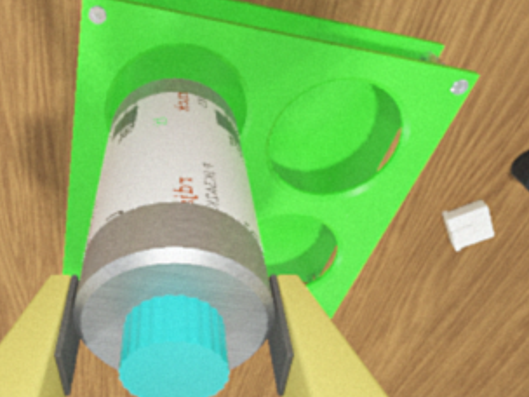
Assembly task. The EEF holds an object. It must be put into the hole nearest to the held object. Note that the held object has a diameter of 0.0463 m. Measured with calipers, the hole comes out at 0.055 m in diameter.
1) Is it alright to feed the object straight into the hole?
Yes. It's lined up and straight, so guide it straight in.
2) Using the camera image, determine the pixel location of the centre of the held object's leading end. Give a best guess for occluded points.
(174, 136)
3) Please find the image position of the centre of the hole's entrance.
(178, 117)
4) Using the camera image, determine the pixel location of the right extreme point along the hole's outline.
(247, 116)
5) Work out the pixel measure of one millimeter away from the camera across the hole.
2.3
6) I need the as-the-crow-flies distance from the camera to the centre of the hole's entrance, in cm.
20.0 cm
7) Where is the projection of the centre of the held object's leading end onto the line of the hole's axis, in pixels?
(178, 141)
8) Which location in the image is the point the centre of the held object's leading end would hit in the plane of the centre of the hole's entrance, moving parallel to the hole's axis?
(174, 112)
